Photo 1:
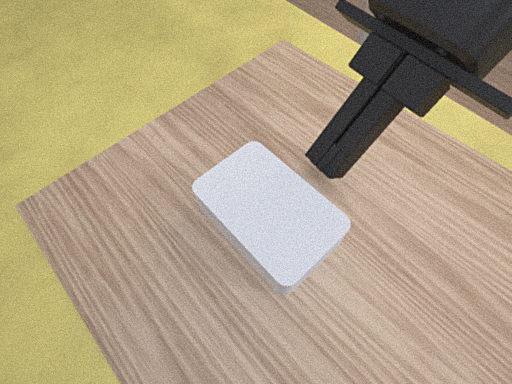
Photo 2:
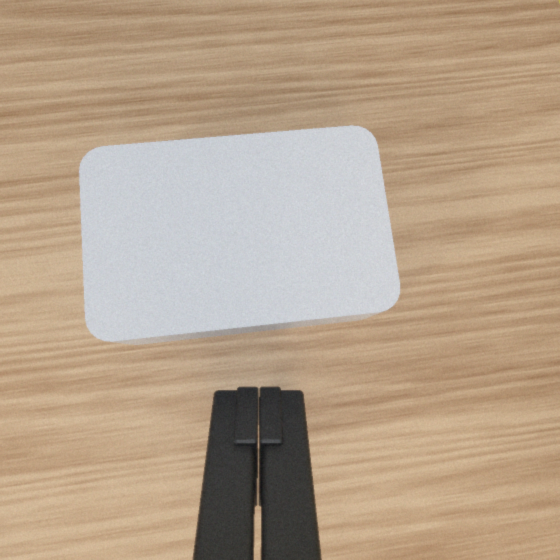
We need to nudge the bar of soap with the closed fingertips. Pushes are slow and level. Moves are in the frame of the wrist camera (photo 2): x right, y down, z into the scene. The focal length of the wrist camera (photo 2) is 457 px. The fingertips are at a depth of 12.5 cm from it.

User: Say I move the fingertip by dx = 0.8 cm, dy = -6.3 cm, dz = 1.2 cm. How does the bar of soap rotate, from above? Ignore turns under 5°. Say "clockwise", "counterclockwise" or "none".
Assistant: counterclockwise

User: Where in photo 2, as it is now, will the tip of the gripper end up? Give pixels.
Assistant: (288, 196)

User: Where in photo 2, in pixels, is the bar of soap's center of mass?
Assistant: (240, 239)

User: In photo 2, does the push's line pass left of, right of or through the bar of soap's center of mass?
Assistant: Right of it
